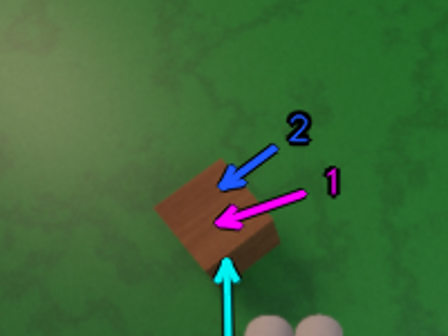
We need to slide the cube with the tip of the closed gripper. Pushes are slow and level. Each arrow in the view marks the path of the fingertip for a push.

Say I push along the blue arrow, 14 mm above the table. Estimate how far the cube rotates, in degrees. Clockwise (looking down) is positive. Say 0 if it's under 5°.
-26
